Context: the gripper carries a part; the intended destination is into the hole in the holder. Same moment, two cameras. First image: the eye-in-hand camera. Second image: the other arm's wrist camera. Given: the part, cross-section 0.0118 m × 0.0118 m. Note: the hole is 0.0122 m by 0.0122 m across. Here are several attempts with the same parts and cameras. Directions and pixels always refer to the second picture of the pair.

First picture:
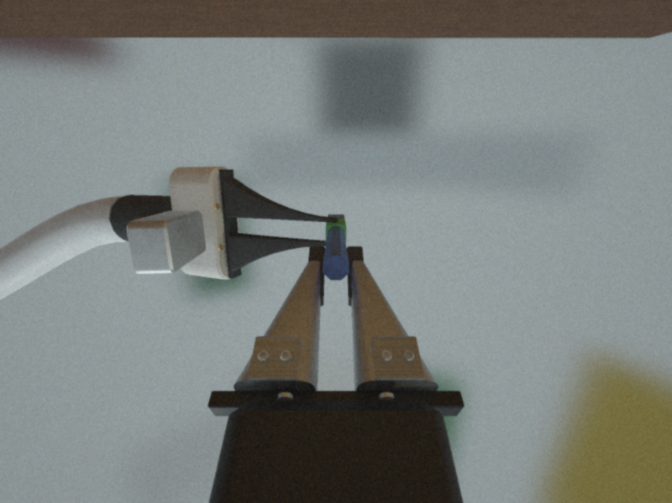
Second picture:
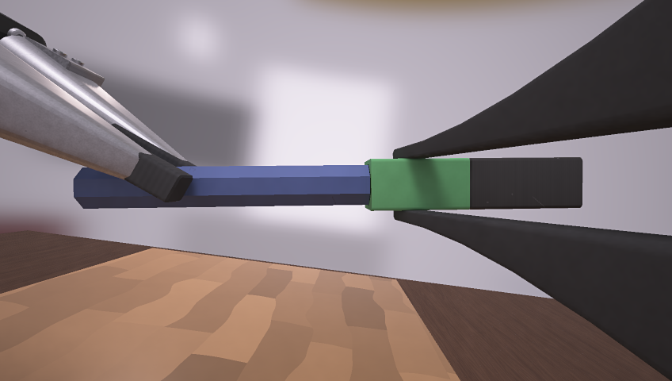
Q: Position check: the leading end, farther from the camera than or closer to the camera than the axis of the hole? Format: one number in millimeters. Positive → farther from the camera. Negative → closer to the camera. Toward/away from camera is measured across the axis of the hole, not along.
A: 0.0

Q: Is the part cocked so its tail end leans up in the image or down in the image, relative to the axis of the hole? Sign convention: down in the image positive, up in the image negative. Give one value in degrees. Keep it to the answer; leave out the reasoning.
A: 0

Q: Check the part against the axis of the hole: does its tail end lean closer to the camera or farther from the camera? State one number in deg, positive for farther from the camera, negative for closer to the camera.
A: 0
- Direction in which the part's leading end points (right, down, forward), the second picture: [1.00, -0.01, 0.04]
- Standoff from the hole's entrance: 0.1 mm

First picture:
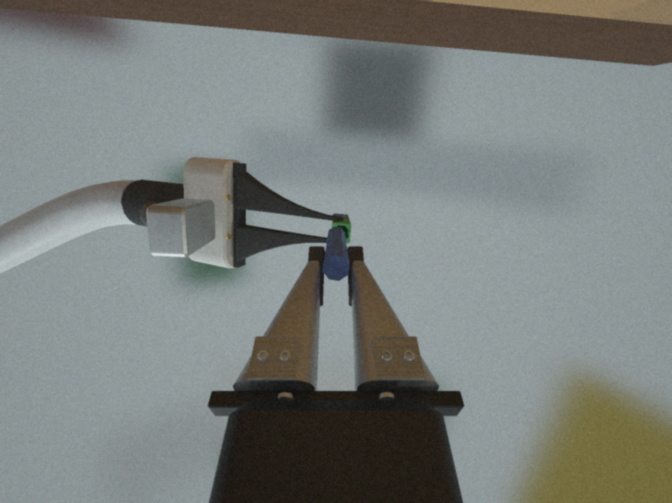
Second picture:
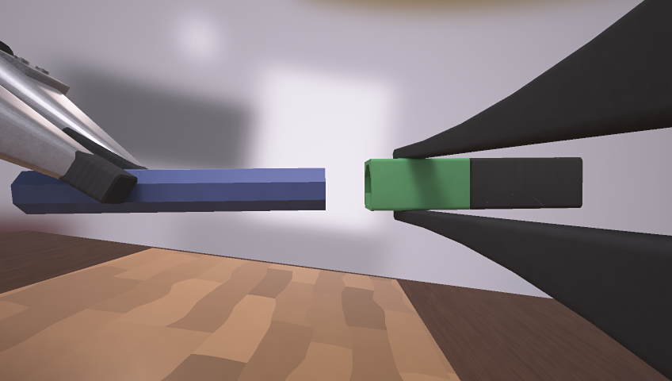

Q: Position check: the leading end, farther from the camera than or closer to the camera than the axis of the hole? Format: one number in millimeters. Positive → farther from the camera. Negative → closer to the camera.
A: -3.8

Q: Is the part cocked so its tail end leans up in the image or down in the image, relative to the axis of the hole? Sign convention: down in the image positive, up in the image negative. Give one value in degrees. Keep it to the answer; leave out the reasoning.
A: 0

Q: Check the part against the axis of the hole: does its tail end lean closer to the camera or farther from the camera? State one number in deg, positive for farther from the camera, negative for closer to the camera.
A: 0
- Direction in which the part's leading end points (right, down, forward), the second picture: [1.00, -0.01, 0.04]
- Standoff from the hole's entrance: 12.9 mm
